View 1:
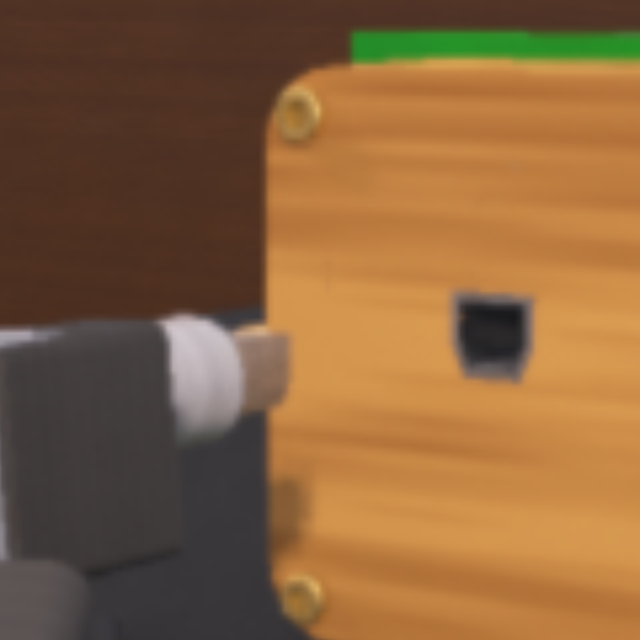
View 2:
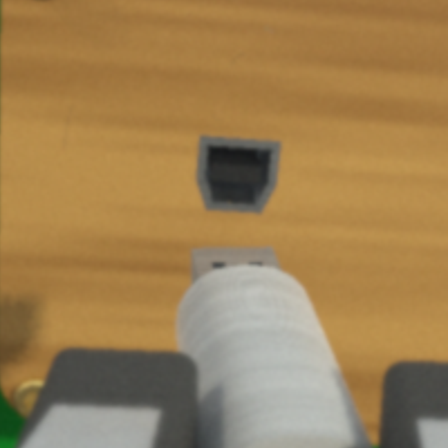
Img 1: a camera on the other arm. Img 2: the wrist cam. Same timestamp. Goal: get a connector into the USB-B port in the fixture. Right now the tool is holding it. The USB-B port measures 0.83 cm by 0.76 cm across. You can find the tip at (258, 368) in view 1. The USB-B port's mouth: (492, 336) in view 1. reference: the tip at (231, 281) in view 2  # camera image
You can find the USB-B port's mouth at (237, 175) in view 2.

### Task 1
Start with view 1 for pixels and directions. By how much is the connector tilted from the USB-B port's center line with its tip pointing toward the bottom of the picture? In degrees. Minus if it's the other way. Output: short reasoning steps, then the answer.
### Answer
Tip at (258, 368)
10 mm back along its center line: (202, 378)
If it were straight, that would be at (201, 383)
The difference has a component of 4.4 px toward the top of the picture
At about 10.42 px/mm, that's 4.4 / 10.42 = 0.4 mm
Its back end leans asin(0.4 / 10) = 2° that way, so its tip points toward the bottom of the picture
Answer: 2
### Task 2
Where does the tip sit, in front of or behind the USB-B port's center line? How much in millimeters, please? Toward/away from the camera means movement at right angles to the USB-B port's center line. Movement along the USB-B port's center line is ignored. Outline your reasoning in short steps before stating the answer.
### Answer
View 1: tip at (258, 368), USB-B port at (492, 336)
View 2: tip at (231, 281), USB-B port at (237, 175)
Let g be the gap along the axis, d the offset away from view 1's camera, and s the offset downward in view 1
s ≈ -2.8 mm
In view 1 it looks 23.2 mm out along the axis: 0.5 g + 0.87 d + 0.01 s = 23.2
In view 2 it looks -3.1 mm across the axis (right is positive): -1.0 d - 0.04 s = -3.1
Solving: g = 40.9 mm, d = 3.2 mm
Answer: 3.2 mm behind
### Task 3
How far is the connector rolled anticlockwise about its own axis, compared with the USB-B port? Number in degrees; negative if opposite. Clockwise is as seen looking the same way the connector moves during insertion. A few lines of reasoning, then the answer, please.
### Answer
Across its tip, its midline runs from (257, 332) to (260, 405)
Matched to the USB-B port, that would run from (259, 332) to (258, 405)
So it's rolled about 4° anticlockwise
Answer: 4
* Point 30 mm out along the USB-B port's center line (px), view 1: (351, 374)
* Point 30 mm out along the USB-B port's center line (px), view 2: (258, 259)
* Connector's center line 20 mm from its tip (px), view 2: (253, 359)
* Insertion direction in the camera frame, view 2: [-0.09, -0.45, 0.89]
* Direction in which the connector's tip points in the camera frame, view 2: [-0.12, -0.40, 0.91]
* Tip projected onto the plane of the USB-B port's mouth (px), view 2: (208, 160)
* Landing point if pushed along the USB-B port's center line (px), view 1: (461, 318)
